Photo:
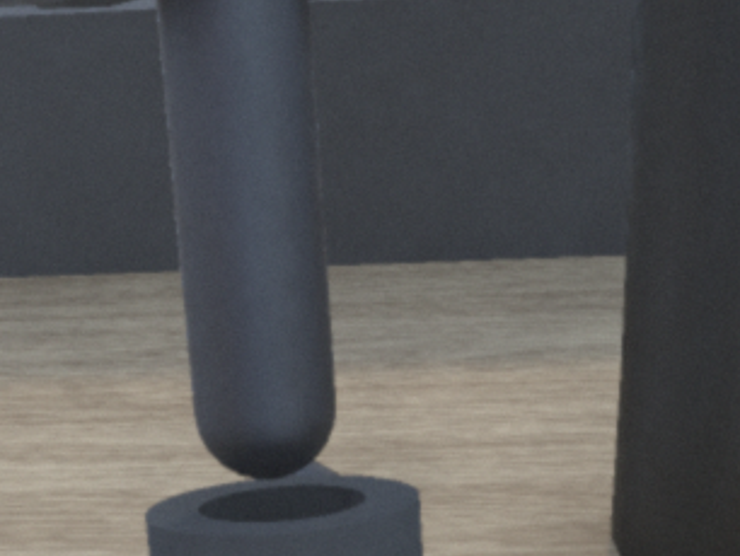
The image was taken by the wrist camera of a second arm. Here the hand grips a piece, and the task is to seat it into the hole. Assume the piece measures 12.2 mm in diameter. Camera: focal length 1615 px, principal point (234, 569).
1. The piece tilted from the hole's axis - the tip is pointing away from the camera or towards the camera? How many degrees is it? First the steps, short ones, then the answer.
If it were straight, the piece would be seen about 79° from end-on
It's seen about 79° from end-on
Its tail end leans 79 - 79 = 0°
Answer: 0°
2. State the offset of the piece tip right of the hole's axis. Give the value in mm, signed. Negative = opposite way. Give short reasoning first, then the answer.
Tip at (270, 477), hole at (281, 502)
Gap along the axis ≈ 2.0 mm
Pushed straight in, it lands at (272, 500)
Its miss has a component of 9.2 px left
Scale that way ≈ 11.61 px/mm
Offset = 9.2 / 11.61 = 0.8 mm
Answer: -0.8
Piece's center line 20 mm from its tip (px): (251, 241)
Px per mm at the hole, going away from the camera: 2.4
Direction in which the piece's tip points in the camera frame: [0.08, 0.97, 0.25]
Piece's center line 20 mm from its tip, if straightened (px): (251, 241)
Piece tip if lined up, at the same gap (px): (280, 479)
